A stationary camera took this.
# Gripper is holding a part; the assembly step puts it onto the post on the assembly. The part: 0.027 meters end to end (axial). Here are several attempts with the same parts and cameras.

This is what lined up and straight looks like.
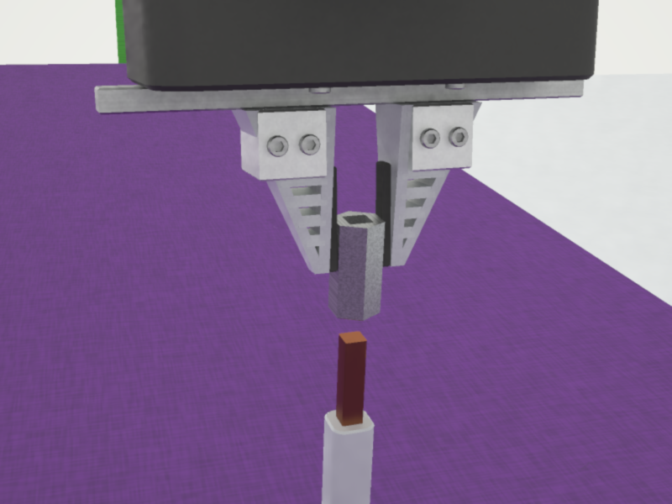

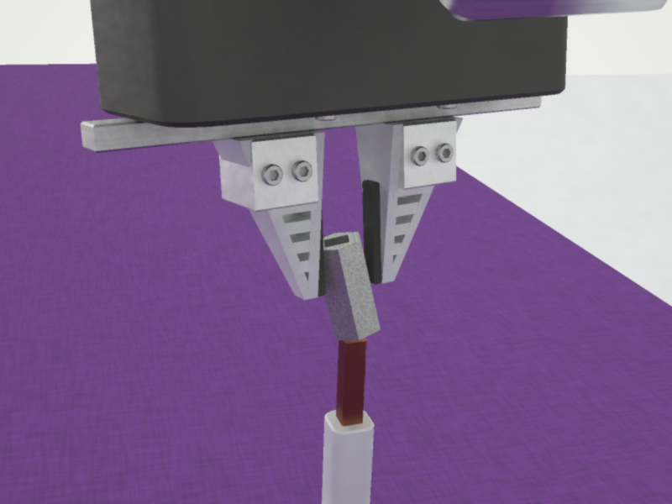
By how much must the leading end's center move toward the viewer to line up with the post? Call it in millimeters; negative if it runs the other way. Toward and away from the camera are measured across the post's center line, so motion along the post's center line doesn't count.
-2.3

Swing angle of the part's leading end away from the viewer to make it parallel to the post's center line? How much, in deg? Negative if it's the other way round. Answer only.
1

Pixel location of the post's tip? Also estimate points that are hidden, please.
(352, 337)

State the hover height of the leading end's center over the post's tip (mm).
3.3 mm

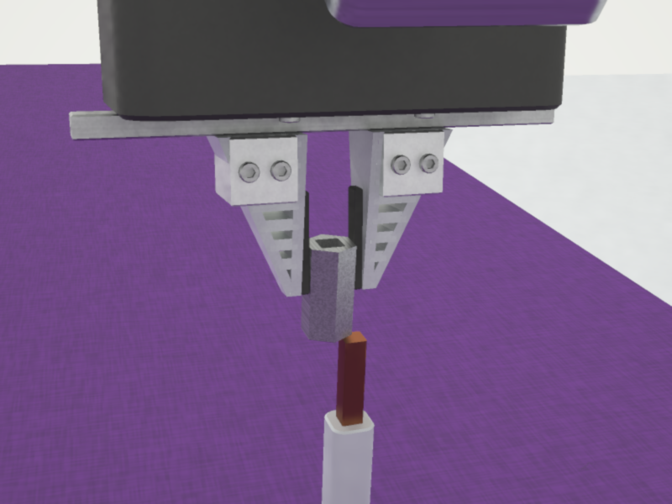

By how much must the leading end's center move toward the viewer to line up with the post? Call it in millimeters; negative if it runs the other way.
0.6

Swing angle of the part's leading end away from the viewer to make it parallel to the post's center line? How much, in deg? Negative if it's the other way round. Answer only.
0

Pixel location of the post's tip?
(352, 337)

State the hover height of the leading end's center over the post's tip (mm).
1.0 mm

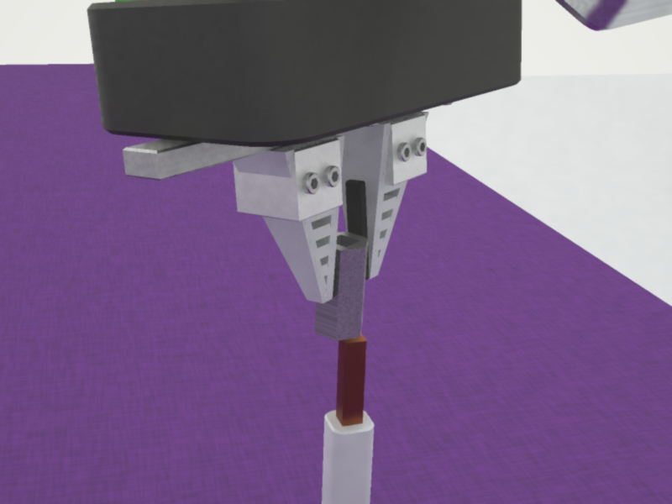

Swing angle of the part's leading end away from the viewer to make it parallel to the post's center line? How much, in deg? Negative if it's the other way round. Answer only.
-1

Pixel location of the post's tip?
(352, 337)

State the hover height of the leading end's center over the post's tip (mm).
2.2 mm
